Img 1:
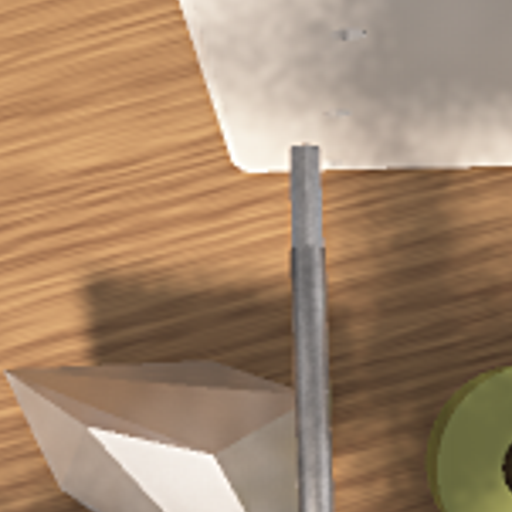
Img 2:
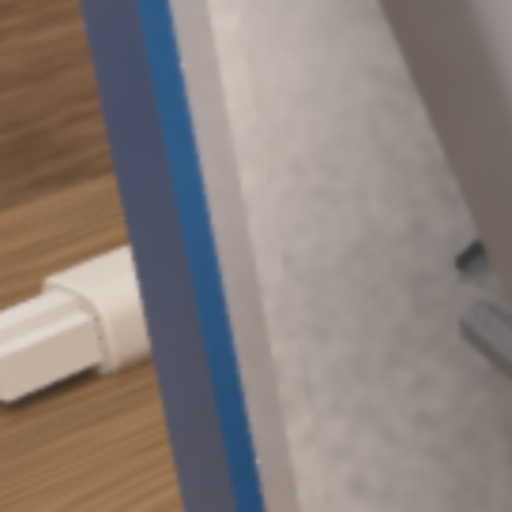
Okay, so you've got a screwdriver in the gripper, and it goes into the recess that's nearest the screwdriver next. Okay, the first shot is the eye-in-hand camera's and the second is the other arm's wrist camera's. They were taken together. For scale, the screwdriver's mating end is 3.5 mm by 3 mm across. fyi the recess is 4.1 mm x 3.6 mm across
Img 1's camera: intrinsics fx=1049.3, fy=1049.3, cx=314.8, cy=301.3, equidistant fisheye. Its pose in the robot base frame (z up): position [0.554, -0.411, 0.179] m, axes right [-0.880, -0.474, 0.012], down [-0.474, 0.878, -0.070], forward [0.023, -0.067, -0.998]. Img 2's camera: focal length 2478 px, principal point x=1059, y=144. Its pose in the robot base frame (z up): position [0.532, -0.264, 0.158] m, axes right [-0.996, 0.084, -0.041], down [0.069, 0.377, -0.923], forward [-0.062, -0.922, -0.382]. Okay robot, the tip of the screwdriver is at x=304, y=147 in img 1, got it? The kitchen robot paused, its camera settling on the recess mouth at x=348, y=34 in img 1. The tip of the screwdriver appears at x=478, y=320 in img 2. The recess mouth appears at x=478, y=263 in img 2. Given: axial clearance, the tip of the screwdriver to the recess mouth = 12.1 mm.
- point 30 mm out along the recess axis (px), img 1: x=359, y=329
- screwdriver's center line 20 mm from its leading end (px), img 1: x=311, y=351
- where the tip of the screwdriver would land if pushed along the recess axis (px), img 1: x=300, y=31
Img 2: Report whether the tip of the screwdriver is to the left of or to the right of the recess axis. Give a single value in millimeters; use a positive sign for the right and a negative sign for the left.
-4.9
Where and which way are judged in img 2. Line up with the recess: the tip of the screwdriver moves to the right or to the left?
right
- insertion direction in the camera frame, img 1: [-0.03, -1.00, 0.07]
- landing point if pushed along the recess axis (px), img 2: x=416, y=266
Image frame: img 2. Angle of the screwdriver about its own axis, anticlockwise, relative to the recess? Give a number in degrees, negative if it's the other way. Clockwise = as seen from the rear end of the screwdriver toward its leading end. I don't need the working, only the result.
0
